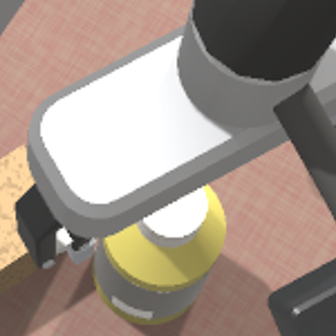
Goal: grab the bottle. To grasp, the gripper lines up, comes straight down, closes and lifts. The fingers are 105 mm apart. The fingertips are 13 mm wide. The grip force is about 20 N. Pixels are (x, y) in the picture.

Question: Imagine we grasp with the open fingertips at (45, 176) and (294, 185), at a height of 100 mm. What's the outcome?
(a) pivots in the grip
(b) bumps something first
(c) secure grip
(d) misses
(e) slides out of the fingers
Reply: e
